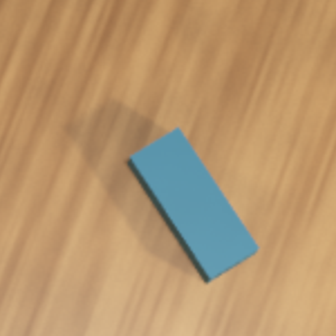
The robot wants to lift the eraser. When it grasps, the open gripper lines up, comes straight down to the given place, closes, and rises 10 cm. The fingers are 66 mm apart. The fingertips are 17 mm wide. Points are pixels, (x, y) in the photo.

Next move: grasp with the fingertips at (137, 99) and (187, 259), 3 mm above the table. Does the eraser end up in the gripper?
No
